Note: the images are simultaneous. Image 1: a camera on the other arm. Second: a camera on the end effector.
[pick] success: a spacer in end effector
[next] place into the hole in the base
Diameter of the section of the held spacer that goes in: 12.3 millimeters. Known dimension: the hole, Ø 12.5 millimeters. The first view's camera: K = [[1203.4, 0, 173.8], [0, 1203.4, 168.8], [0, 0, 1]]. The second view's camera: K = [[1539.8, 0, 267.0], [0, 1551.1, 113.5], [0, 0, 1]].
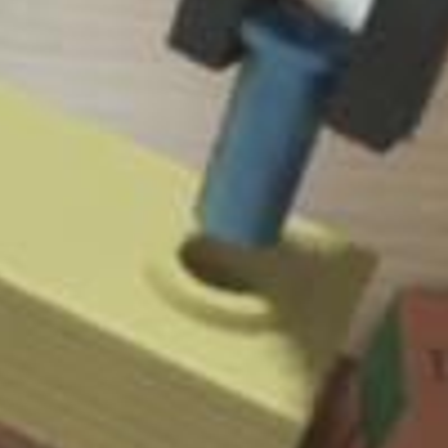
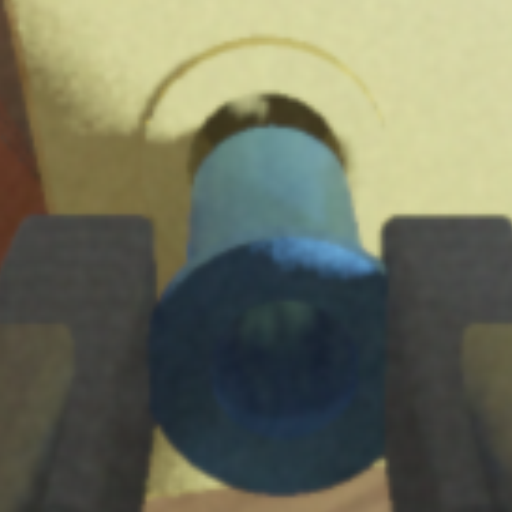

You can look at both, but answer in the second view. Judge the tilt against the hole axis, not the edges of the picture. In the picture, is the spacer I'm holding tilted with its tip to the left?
Yes
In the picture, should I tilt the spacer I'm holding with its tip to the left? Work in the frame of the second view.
No
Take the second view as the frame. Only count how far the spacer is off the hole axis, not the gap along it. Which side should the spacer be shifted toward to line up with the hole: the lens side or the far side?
the lens side
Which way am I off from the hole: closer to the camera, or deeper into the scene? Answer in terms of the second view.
Deeper into the scene.
